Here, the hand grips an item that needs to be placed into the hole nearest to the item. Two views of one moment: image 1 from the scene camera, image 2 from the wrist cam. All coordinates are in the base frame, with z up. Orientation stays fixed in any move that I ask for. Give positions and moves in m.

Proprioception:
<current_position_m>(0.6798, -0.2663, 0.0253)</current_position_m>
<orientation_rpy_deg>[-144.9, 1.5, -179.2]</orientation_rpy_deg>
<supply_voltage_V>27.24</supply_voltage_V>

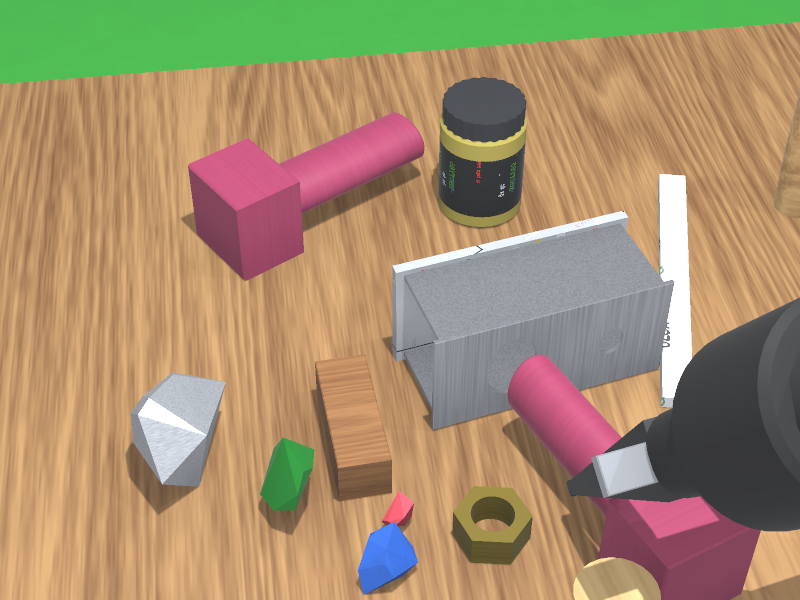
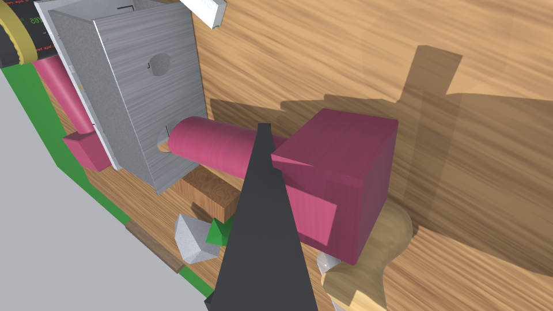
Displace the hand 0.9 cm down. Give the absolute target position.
(0.6798, -0.2663, 0.0163)
